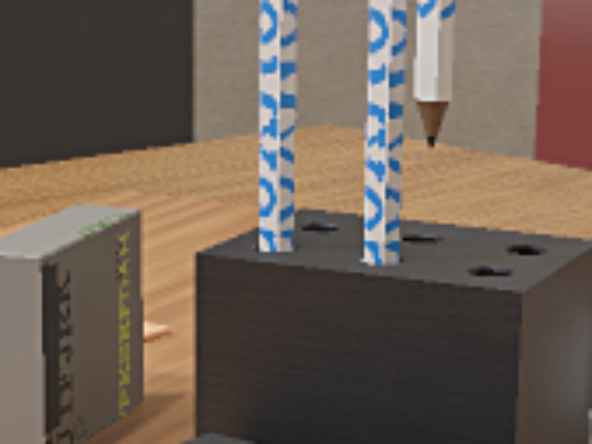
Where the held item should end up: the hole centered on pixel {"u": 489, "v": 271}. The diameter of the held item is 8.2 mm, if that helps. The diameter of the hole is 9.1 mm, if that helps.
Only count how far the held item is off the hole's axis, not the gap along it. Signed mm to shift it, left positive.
-13 mm
